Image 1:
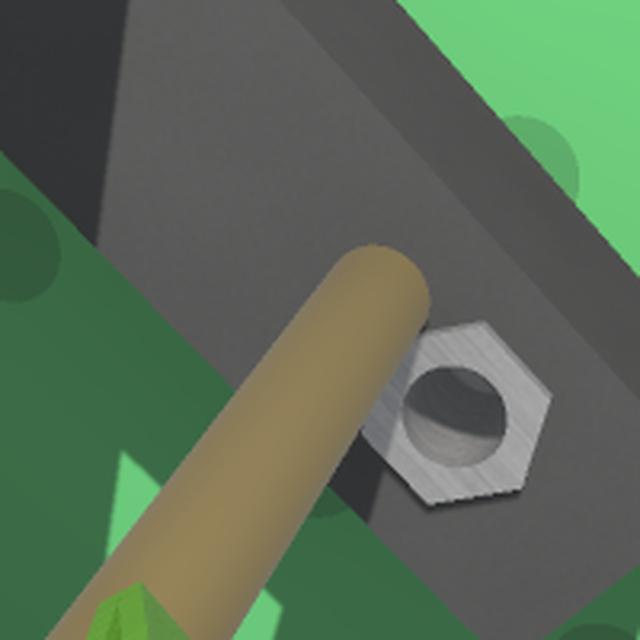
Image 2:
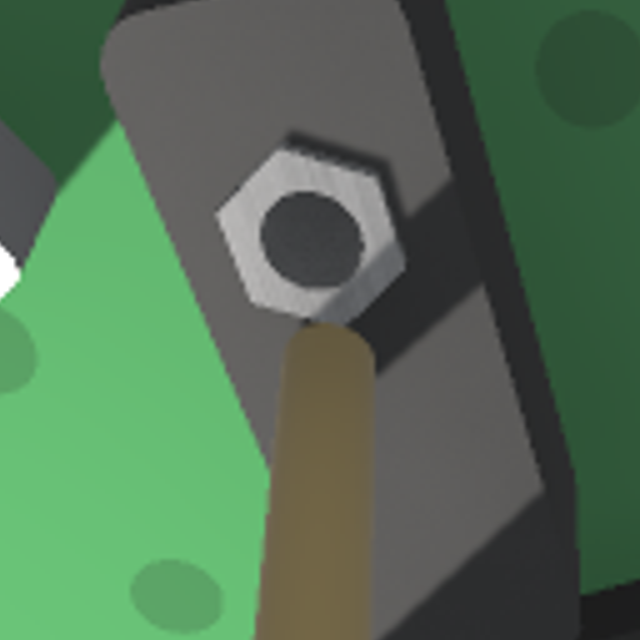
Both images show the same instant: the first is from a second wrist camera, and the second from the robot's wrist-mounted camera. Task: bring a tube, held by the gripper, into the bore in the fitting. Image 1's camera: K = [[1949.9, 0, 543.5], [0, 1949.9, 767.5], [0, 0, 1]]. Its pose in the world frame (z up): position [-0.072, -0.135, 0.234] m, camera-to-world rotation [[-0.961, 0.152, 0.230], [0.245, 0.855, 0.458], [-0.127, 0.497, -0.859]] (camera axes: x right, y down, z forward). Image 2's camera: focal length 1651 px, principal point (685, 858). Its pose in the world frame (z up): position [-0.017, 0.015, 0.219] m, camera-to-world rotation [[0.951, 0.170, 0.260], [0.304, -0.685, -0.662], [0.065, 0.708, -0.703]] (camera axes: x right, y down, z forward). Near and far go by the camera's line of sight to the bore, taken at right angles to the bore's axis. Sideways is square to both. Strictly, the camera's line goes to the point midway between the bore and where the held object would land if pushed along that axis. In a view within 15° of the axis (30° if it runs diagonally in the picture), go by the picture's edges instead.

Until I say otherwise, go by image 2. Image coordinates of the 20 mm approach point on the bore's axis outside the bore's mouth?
(294, 328)
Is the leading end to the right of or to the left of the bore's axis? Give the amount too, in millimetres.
4 mm right
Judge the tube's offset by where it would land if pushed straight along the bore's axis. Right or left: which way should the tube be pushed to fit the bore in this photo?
It should be pushed to the left.
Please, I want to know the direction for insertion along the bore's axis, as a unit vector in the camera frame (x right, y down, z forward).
[-0.07, -0.71, 0.70]
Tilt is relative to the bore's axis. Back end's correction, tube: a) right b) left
b
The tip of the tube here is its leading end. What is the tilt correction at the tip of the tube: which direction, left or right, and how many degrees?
Right, 3°
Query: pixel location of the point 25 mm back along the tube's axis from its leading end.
(322, 477)
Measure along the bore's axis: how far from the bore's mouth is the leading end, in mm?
1 mm
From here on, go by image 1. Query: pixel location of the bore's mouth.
(454, 417)
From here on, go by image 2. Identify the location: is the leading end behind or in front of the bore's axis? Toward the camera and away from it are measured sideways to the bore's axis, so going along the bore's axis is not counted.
Behind
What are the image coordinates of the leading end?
(329, 367)
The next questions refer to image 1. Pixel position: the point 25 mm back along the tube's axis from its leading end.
(315, 388)
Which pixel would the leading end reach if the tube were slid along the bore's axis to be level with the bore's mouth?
(379, 295)
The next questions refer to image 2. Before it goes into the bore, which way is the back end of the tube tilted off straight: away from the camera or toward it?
The back end is tilted 3° toward the camera.
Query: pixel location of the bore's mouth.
(312, 242)
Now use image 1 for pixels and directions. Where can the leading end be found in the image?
(378, 297)
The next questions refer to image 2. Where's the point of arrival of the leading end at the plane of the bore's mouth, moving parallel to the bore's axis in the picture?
(329, 365)
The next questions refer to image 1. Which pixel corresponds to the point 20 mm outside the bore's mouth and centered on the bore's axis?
(420, 486)
